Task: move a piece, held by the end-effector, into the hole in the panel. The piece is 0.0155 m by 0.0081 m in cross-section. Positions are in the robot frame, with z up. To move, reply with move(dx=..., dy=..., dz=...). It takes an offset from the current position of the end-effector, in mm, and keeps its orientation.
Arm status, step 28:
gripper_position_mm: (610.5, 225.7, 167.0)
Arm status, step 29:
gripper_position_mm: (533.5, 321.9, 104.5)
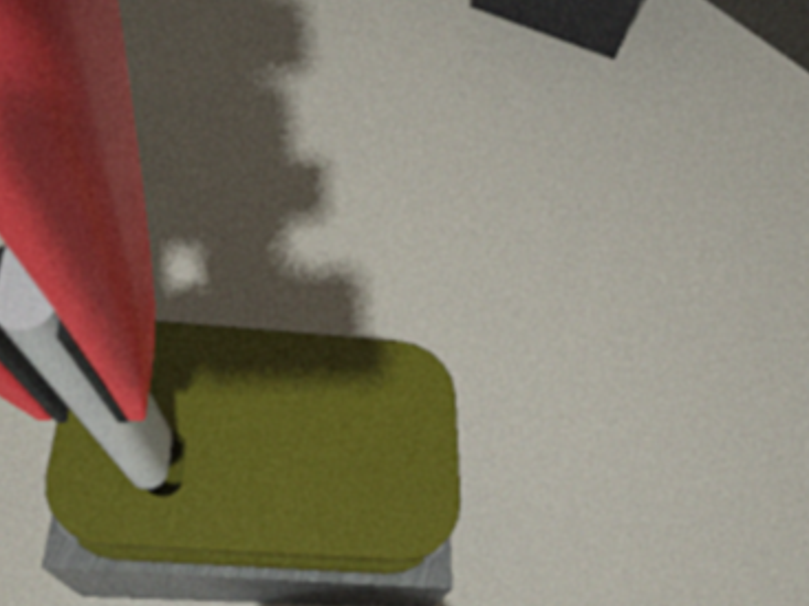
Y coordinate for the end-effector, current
321.9 mm
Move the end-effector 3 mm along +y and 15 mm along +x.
move(dx=15.0, dy=3.0, dz=0.0)
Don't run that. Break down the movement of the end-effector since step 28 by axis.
(-77.0, 96.2, -62.5)
